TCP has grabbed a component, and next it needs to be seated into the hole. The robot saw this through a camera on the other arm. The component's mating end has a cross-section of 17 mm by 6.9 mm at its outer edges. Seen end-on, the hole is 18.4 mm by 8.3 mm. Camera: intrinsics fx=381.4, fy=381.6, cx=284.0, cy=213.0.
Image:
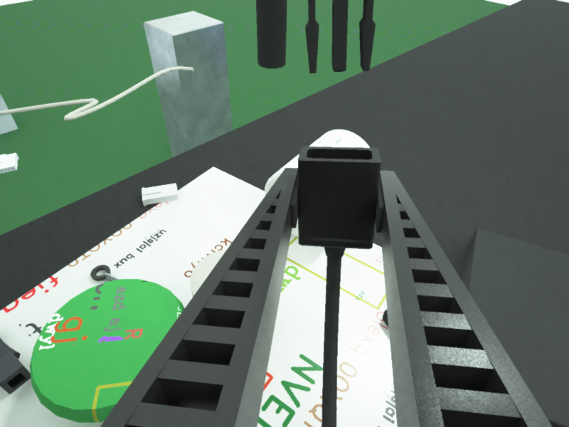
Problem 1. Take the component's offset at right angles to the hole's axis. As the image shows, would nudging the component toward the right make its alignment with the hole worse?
No

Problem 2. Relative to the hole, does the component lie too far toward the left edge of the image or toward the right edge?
It lies too far toward the left edge.

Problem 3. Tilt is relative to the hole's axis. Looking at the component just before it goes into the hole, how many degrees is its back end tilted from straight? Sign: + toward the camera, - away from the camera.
+4.7°

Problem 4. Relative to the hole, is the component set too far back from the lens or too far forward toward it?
Too far back from the lens, 2.5 mm.
